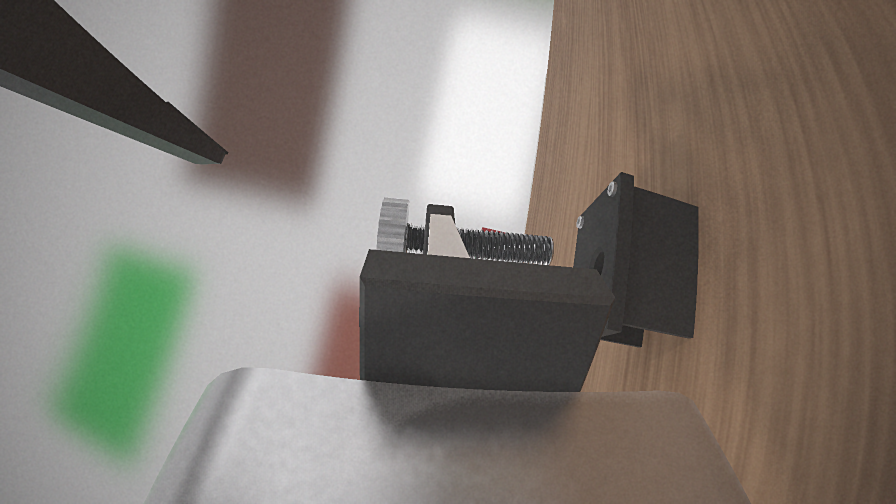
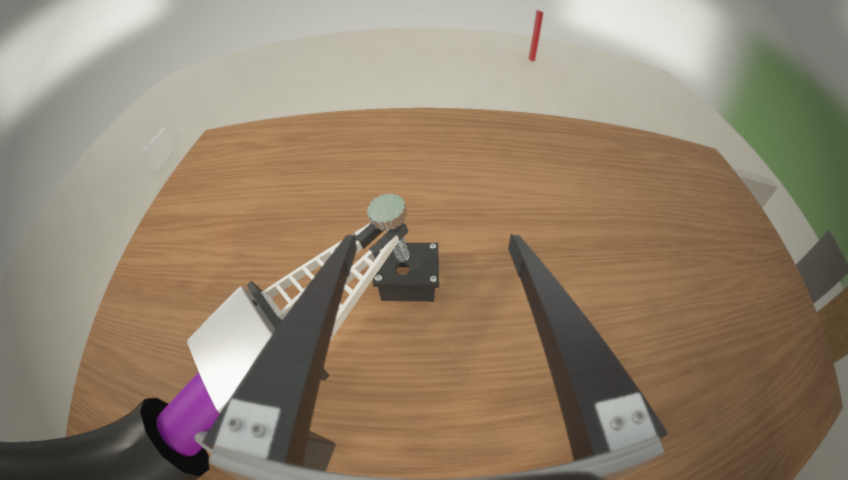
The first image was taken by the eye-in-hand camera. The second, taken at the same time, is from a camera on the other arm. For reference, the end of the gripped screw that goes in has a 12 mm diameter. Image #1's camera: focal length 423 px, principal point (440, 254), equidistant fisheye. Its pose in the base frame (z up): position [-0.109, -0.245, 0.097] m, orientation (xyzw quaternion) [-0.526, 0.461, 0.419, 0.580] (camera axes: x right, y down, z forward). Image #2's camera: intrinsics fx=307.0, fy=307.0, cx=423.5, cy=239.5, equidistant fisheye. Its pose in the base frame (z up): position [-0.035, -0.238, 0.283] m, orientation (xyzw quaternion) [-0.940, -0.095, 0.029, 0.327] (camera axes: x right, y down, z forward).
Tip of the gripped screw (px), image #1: (549, 251)
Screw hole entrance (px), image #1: (595, 266)
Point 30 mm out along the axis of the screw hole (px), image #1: (524, 249)
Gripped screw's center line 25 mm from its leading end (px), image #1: (486, 245)
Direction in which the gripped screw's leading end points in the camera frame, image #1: [0.99, 0.09, 0.05]
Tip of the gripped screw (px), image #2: (403, 256)
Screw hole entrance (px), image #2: (402, 267)
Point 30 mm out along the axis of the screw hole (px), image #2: (401, 248)
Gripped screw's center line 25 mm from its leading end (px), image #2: (397, 239)
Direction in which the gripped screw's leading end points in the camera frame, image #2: [0.14, 0.59, 0.79]
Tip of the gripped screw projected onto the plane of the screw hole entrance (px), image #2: (404, 268)
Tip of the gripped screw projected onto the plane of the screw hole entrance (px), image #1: (597, 262)

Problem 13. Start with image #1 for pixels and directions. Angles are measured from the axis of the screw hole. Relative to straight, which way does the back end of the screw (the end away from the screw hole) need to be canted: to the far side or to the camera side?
Far side

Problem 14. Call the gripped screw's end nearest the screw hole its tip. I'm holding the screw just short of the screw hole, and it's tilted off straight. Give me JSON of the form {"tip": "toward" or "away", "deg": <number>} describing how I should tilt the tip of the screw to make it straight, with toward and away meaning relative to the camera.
{"tip": "toward", "deg": 4}

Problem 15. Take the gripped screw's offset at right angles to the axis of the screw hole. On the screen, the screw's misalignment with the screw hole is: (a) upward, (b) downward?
(a) upward

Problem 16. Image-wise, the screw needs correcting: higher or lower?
Lower

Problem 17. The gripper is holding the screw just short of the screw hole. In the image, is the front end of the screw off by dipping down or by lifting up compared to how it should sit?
up

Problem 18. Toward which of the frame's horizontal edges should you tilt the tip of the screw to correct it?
Toward the bottom edge

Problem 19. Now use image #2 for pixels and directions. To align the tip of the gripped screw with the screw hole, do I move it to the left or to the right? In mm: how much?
1.1 mm left
